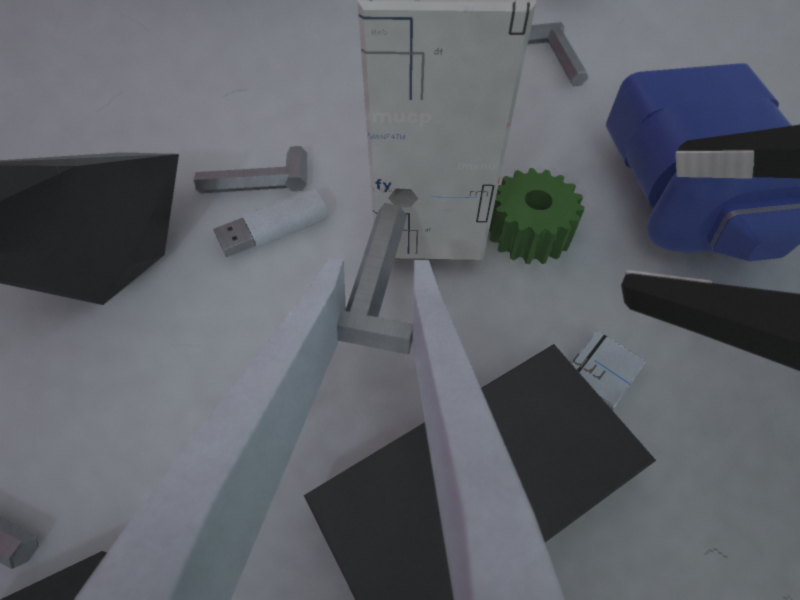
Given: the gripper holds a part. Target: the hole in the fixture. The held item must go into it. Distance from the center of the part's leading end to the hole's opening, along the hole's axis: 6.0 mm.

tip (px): [392, 211]
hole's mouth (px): [403, 198]
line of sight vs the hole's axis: 46 deg
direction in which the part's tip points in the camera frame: [0.22, -0.82, 0.52]
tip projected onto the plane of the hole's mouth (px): [393, 197]
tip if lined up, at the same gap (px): [402, 213]

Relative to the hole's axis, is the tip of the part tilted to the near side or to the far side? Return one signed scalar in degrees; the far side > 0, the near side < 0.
-1

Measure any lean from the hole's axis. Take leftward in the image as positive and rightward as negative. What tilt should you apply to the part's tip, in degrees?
11°

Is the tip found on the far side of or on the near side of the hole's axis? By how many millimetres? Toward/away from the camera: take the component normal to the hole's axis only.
0.3 mm to the near side
